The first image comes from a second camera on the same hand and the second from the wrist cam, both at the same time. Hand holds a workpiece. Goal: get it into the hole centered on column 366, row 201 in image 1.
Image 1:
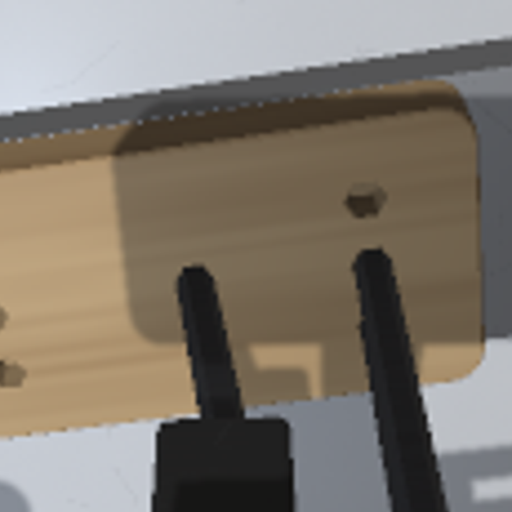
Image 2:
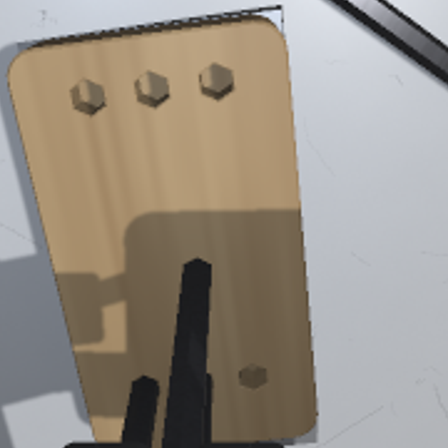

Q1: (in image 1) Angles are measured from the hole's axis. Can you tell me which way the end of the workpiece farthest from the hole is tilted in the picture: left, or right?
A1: Right

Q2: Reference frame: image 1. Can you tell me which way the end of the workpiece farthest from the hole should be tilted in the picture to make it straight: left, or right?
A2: Left

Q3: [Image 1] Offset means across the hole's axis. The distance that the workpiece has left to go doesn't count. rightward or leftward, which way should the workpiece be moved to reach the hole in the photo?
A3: rightward

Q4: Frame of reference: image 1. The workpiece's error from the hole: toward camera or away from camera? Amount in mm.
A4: Away from camera, 9 mm.

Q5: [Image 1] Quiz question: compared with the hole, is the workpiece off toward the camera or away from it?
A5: Away from it

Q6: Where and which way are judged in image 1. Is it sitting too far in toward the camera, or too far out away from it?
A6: Too far out away from it
